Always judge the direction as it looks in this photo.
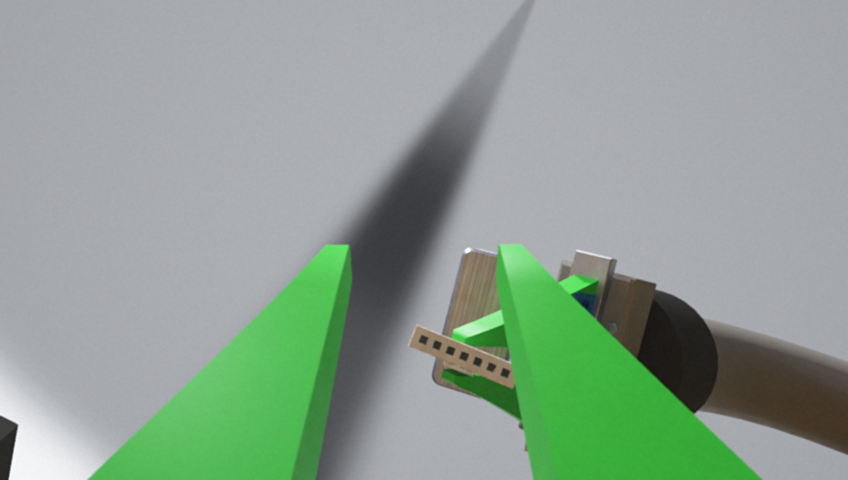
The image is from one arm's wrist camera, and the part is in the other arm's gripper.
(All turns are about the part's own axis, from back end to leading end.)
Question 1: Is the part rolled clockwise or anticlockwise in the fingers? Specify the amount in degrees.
Clockwise, 7°
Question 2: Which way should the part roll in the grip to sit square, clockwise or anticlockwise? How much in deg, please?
Anticlockwise, 7°
